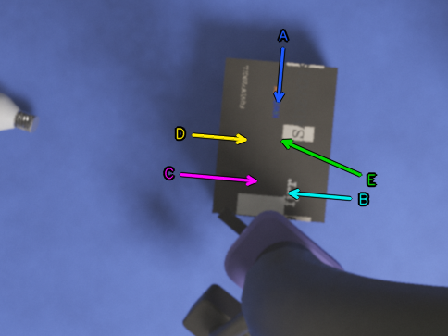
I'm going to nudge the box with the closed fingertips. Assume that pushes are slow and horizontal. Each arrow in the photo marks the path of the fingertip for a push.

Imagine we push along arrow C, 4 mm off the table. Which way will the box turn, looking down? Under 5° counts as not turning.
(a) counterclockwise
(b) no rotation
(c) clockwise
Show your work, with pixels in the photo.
The push goes from [181, 174] to [255, 181].
In the photo, it goes mostly right.
The center of mass is at [274, 140].
The push's line passes below the center of mass.
Pushing right, below the center of mass, turns it counterclockwise.
Answer: a
